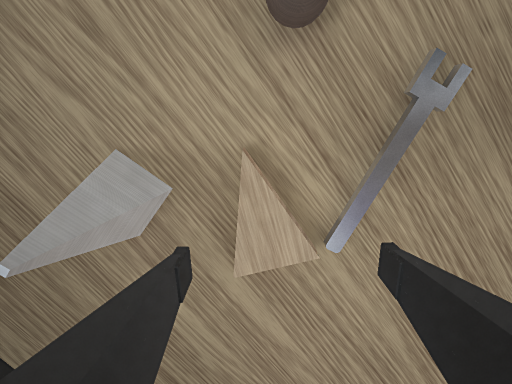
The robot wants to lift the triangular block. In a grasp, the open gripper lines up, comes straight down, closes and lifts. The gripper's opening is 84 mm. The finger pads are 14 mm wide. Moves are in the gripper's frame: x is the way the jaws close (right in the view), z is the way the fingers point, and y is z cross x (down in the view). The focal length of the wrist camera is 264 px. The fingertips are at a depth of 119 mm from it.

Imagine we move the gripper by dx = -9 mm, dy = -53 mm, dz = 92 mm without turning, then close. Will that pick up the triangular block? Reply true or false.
false
